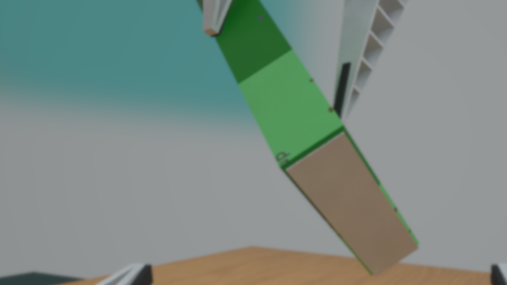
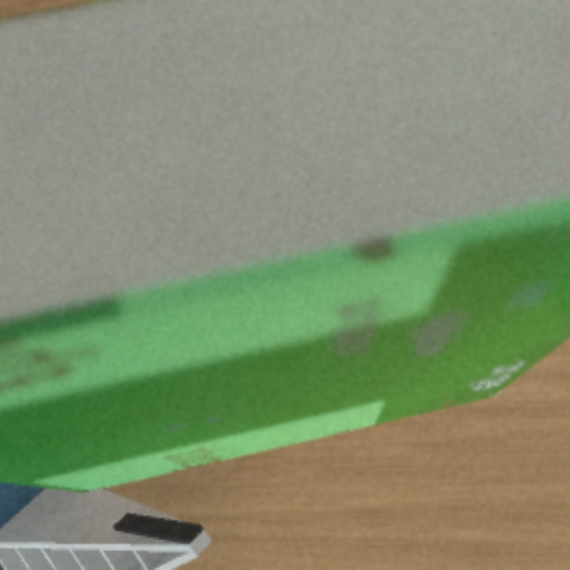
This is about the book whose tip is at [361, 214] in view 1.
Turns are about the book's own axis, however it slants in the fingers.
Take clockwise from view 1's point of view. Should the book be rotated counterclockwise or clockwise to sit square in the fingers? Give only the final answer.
Counterclockwise
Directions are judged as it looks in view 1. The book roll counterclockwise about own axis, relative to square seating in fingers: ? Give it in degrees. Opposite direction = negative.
-12
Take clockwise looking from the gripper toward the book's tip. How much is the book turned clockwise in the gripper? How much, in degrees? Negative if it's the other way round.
-12
